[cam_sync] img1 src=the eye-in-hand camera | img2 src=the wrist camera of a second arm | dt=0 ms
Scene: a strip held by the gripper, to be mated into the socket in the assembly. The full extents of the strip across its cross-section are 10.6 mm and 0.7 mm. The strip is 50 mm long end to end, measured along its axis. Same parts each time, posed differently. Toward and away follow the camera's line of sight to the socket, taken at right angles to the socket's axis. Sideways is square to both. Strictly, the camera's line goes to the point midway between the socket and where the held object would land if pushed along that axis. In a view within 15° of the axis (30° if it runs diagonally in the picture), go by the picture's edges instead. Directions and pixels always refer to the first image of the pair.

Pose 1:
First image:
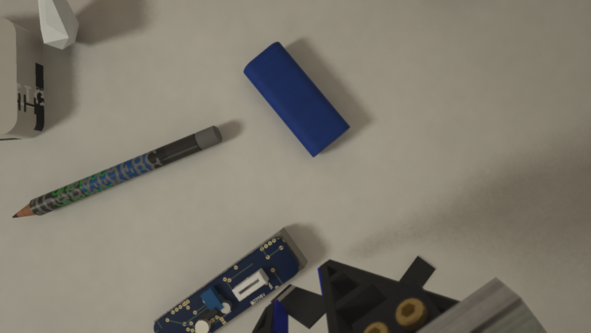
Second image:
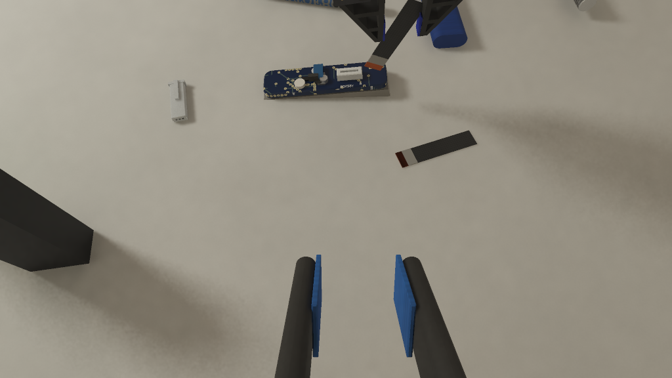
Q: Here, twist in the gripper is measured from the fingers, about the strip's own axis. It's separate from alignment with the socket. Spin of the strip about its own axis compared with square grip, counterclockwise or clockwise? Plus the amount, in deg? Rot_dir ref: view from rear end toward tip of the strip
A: clockwise, 2°
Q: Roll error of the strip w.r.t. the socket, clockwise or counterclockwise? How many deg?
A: counterclockwise, 1°
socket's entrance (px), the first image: [249, 286]
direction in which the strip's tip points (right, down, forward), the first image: [-0.28, 0.27, 0.92]

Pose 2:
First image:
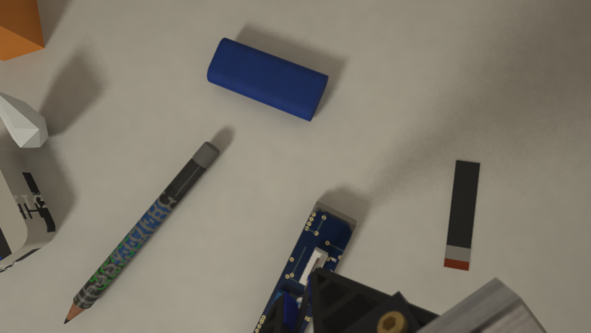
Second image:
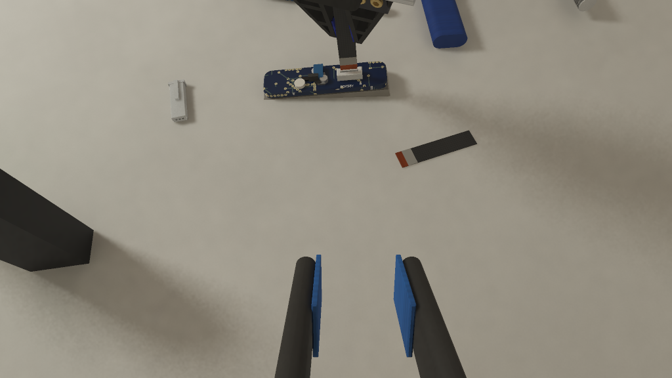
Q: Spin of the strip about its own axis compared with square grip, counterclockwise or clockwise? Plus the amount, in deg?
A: counterclockwise, 26°
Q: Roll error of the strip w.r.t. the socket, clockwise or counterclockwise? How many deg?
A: 0°
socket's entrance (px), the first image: [313, 269]
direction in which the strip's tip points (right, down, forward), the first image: [0.14, 0.00, 0.99]

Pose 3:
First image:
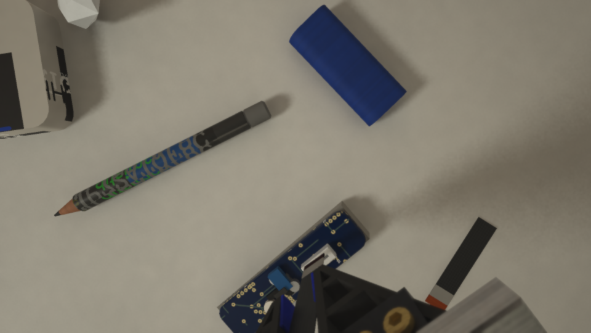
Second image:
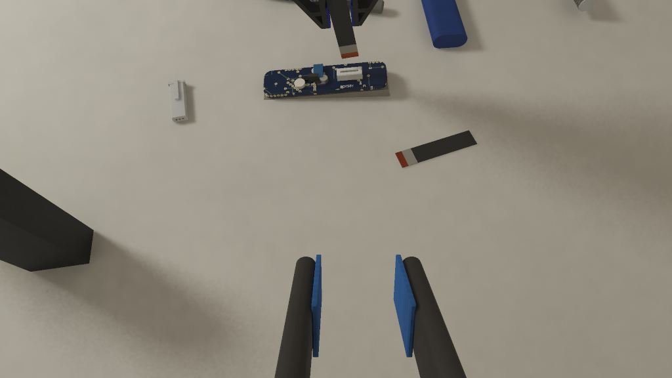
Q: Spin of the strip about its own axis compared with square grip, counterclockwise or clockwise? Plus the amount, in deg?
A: 0°
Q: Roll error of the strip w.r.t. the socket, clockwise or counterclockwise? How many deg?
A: clockwise, 2°
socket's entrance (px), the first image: [318, 263]
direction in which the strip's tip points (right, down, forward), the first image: [0.15, -0.16, 0.98]

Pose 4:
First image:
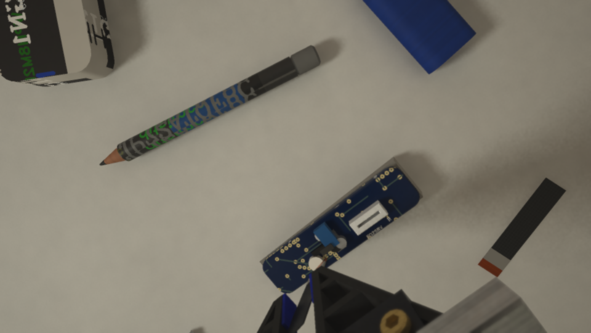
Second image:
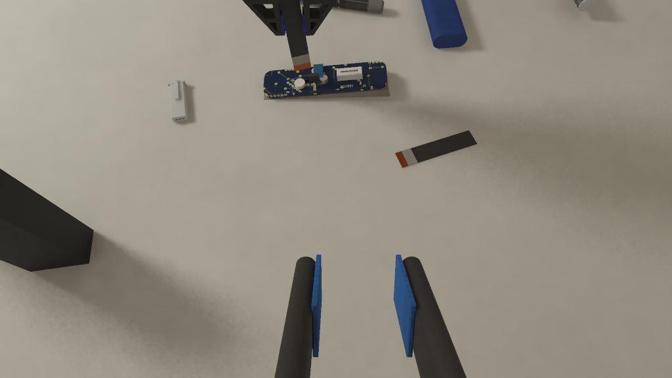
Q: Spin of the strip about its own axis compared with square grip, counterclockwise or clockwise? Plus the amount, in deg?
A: counterclockwise, 12°
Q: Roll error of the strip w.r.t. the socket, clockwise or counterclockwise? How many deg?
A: counterclockwise, 12°
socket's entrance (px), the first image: [368, 219]
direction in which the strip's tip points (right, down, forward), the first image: [0.22, -0.05, 0.97]

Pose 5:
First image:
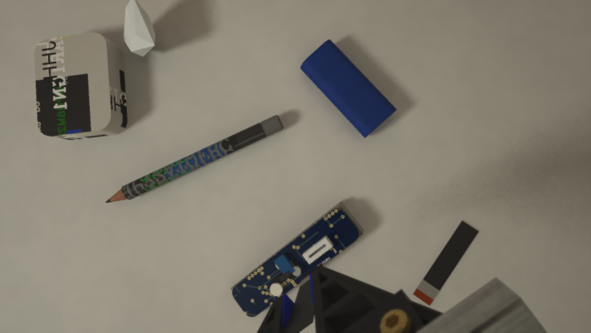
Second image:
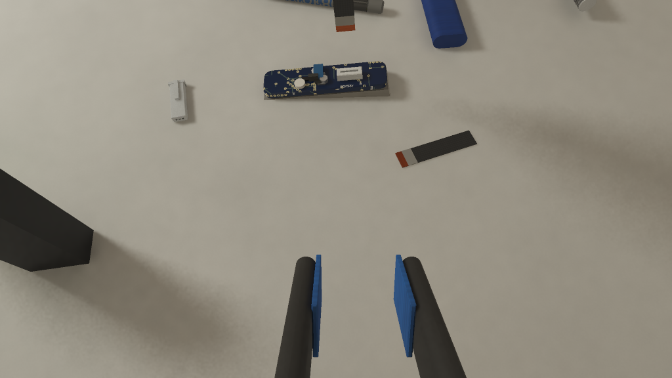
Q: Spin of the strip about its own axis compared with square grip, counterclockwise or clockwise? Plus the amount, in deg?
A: 0°
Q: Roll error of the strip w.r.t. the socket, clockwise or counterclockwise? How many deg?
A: 0°
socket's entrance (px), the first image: [317, 251]
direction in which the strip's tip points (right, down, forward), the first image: [0.14, 0.01, 0.99]

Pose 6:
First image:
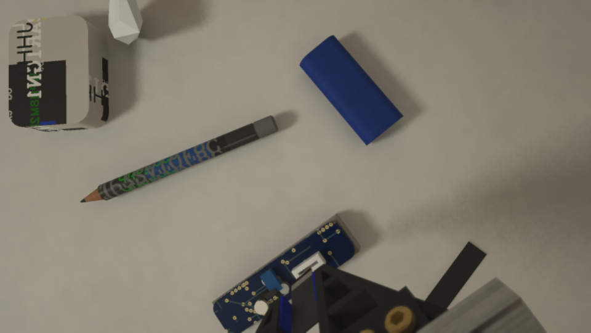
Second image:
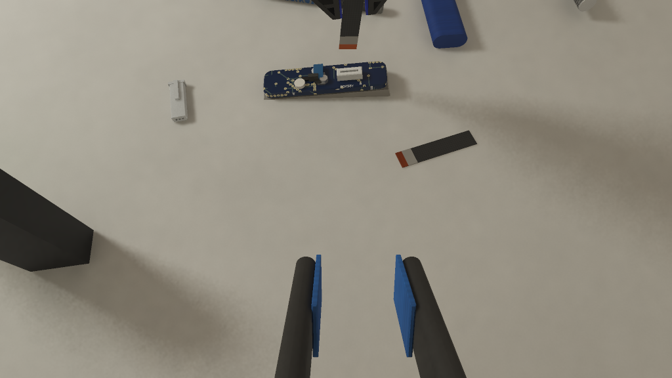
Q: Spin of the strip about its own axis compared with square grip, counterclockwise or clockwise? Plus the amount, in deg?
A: 0°
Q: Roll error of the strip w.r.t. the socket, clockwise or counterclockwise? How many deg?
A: counterclockwise, 3°
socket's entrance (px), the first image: [308, 268]
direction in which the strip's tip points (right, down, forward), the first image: [-0.01, 0.07, 1.00]
